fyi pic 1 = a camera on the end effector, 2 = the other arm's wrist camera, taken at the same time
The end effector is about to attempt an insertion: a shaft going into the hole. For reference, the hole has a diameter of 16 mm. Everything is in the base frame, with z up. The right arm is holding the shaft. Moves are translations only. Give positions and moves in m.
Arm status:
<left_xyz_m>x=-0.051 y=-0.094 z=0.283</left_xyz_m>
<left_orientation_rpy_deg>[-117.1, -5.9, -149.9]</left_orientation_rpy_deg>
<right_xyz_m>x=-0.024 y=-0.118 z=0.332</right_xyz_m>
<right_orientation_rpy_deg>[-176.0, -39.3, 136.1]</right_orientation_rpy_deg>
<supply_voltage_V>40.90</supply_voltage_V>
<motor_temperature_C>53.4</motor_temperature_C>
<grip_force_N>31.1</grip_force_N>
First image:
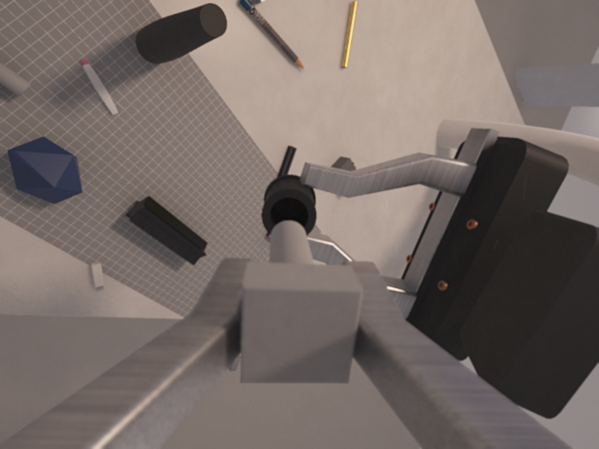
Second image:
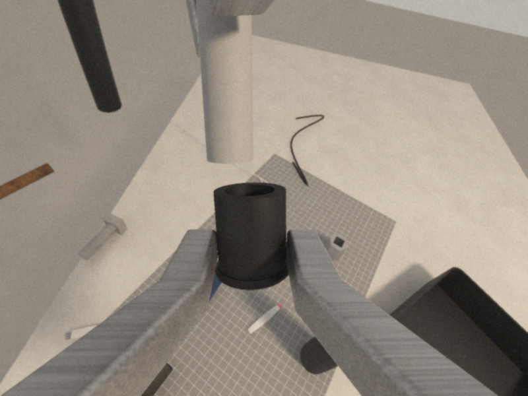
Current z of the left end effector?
0.283 m
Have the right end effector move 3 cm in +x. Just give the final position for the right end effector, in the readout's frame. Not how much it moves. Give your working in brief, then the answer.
Now at x=-0.024 y=-0.118 z=0.332
Move by x=0.030 y=0.000 z=0.000
x: -0.024 + 0.030 = 0.006
y: -0.118 + 0.000 = -0.118
z: 0.332 + 0.000 = 0.332
Answer: x=0.006 y=-0.118 z=0.332
